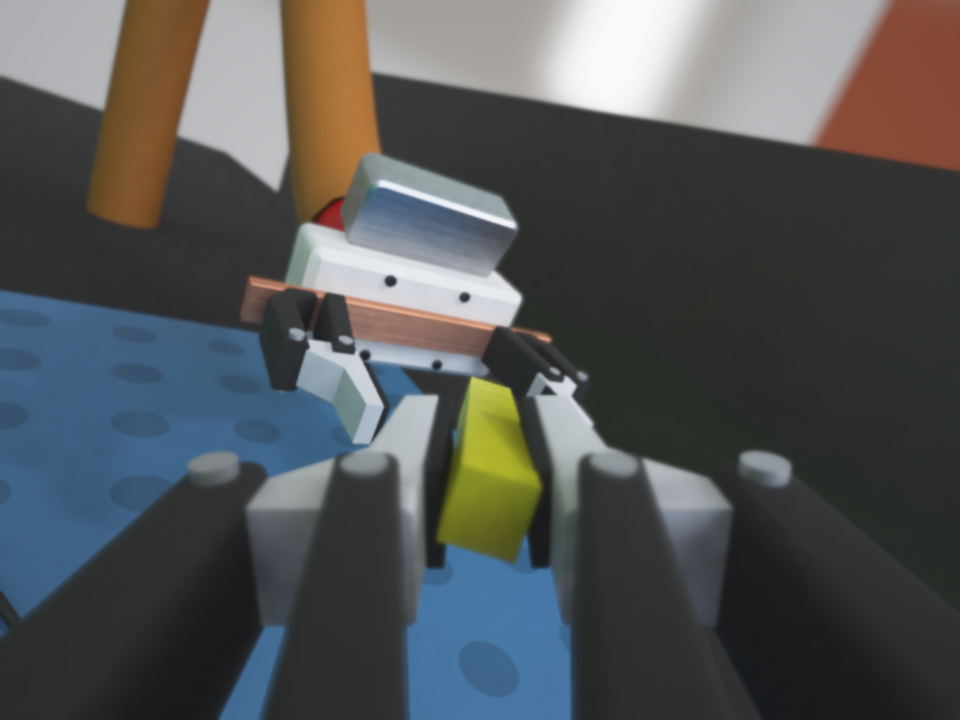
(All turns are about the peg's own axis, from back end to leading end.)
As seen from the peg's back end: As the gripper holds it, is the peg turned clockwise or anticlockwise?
clockwise
